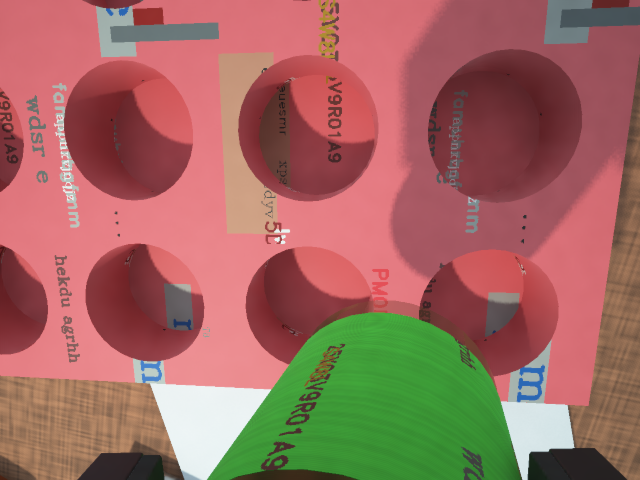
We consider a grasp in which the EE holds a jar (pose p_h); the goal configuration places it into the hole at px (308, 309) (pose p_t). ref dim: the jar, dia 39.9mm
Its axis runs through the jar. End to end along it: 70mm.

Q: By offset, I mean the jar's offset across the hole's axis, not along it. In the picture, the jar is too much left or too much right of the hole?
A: Too much right
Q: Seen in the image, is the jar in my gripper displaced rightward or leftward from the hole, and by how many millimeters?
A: Rightward, 22.3 mm
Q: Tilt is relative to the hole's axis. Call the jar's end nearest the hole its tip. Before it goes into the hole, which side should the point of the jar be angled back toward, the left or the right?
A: It should be angled back toward the left.
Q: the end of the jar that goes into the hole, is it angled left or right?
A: right
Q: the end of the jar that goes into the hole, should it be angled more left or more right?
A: left
